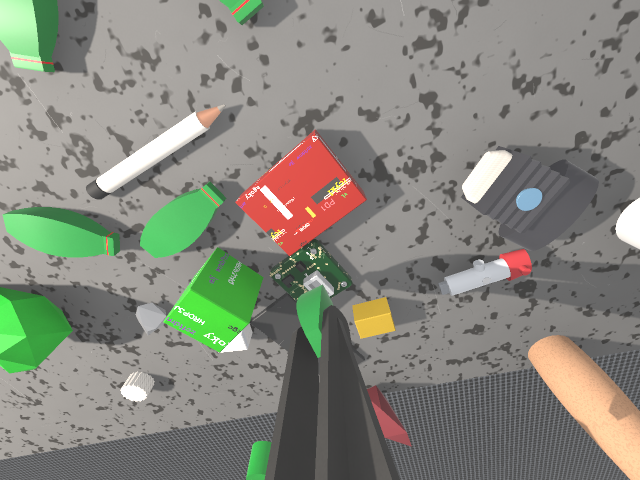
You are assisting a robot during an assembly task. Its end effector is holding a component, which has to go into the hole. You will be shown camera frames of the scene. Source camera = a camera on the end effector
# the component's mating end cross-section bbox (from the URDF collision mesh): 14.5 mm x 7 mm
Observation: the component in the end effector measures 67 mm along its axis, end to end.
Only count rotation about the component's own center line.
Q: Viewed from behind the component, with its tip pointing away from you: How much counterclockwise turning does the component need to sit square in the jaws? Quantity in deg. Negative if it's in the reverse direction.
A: 13.5
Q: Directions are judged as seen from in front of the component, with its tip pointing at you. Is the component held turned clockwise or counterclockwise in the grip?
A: Counterclockwise
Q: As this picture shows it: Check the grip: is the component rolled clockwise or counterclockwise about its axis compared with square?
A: Clockwise
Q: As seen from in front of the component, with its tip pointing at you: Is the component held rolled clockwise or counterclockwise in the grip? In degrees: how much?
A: Counterclockwise, 13.5°
